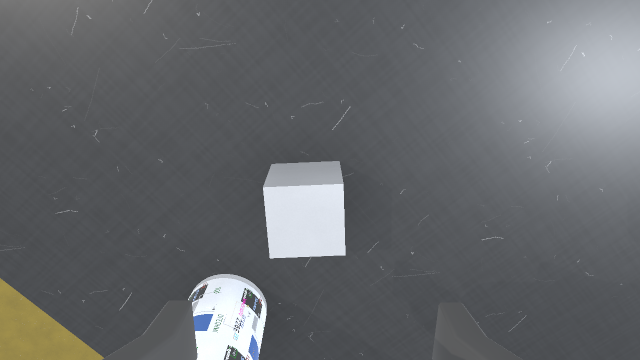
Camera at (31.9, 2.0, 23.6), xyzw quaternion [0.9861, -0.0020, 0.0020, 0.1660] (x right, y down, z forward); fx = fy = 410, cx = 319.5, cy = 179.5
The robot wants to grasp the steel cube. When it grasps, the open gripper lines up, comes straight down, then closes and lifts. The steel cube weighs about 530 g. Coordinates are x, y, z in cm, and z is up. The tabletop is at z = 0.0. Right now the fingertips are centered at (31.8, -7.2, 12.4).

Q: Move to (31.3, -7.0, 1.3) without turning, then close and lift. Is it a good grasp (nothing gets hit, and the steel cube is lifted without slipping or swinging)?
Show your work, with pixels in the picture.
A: Open fingertips: (239, 200) and (375, 201)
Their height above the table: 1.3 cm
Way in: clear.
The fingers overlap it by 2.8 cm from their tips.
Width at the pads: 4.1 cm
Once gripped, the pads press on it head-on.
Weight: about 530 g
Center of mass: (306, 207), 0.1 cm horizontally from the middle of where it's gripped
The pads can hold that.
Answer: Yes.

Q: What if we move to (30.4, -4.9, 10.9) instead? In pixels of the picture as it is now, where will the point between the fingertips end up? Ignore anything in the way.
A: (275, 246)

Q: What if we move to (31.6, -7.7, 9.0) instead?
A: (311, 285)
